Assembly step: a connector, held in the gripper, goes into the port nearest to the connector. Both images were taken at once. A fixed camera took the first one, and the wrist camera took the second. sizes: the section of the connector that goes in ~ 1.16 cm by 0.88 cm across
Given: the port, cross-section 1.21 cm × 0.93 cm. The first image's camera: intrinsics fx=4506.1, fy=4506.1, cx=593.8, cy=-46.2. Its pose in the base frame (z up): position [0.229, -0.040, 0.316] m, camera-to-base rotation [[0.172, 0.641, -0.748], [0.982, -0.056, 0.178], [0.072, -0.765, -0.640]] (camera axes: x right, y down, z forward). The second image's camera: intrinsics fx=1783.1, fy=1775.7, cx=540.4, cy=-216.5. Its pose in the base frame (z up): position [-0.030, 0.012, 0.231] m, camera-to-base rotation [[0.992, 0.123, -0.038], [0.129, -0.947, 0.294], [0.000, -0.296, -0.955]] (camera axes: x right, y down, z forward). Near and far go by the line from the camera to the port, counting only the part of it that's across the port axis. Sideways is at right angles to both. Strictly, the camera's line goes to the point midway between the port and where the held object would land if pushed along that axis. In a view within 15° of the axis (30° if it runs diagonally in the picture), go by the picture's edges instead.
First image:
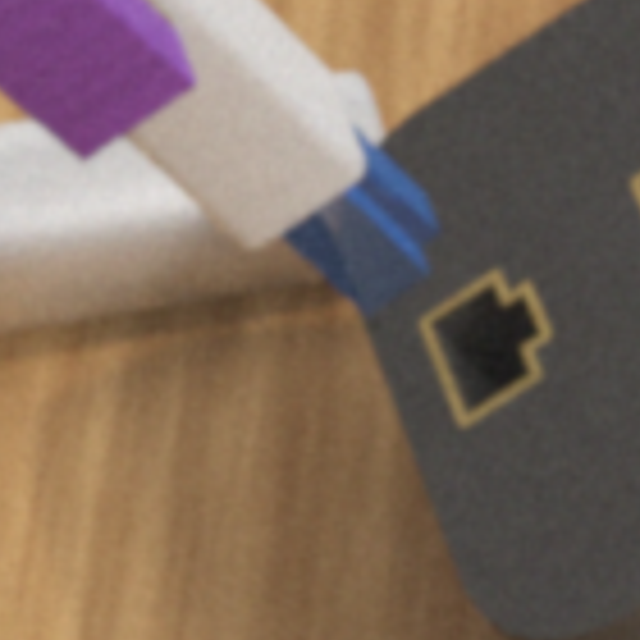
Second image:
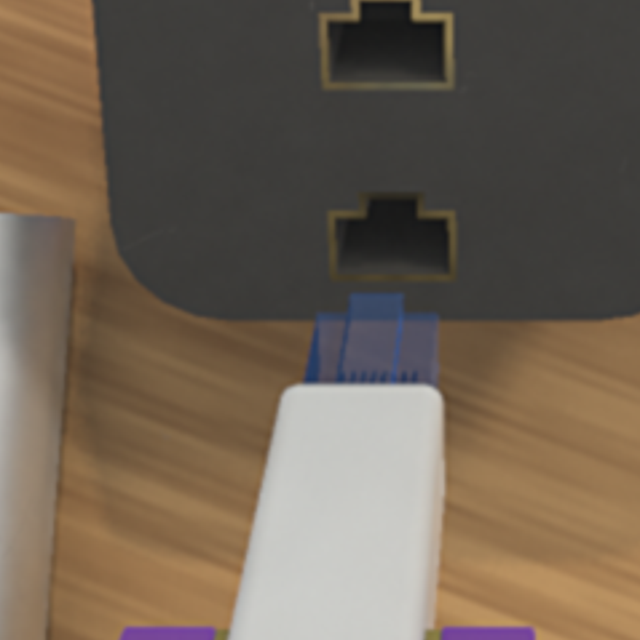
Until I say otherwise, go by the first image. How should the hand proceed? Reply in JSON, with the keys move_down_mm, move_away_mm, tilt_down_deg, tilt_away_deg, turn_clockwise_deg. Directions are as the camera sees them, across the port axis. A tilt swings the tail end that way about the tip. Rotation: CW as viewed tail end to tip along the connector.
{"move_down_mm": 0.0, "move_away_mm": 0.0, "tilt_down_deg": 0, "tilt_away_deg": 0, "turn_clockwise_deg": 0}
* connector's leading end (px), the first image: (381, 251)
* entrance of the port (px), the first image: (480, 348)
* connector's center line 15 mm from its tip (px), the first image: (288, 160)
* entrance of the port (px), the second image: (392, 245)
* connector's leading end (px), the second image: (378, 340)
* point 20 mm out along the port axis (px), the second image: (375, 360)
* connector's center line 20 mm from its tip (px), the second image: (358, 479)
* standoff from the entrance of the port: 16.9 mm
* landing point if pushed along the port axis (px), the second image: (392, 245)
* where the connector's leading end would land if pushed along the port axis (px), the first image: (480, 348)
